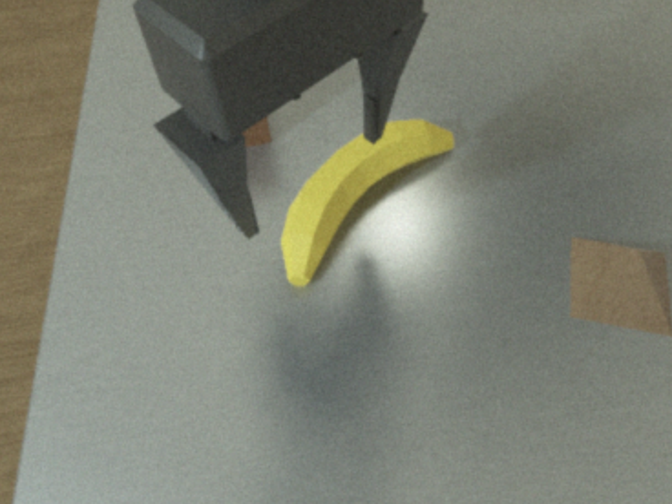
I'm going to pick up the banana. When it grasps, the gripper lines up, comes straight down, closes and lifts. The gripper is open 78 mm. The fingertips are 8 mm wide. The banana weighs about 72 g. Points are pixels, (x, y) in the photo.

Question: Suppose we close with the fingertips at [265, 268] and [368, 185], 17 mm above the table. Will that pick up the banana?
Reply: No.
